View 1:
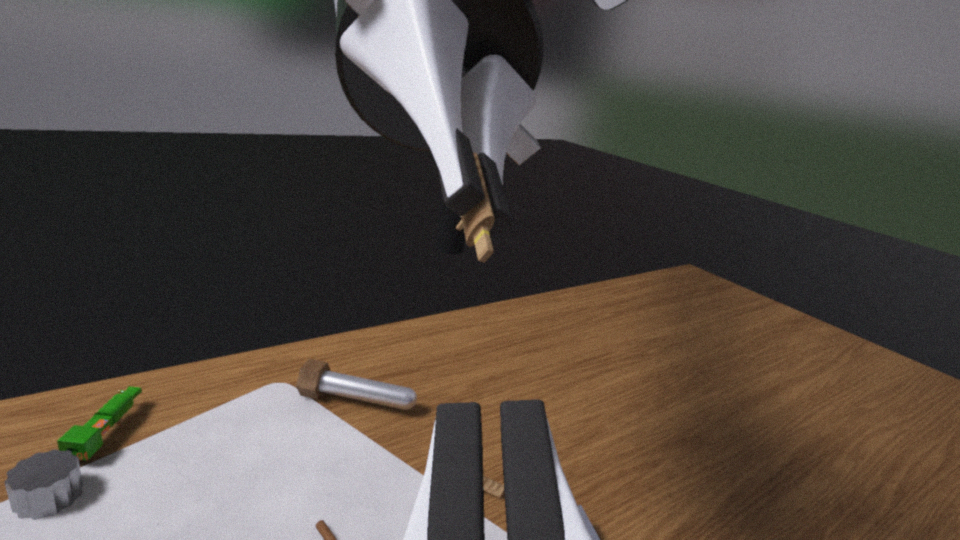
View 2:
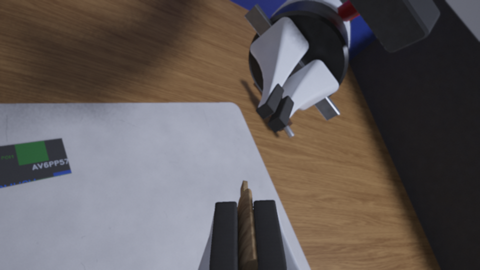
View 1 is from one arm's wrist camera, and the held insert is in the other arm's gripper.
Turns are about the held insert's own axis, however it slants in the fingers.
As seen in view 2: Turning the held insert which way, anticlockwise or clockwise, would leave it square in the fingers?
anticlockwise
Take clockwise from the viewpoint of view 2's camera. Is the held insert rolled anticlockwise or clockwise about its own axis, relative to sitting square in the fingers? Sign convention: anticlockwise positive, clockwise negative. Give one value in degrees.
-17
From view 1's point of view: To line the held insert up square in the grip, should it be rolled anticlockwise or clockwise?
clockwise
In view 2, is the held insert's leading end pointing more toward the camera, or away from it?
away
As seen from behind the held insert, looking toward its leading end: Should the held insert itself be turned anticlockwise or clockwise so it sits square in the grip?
anticlockwise
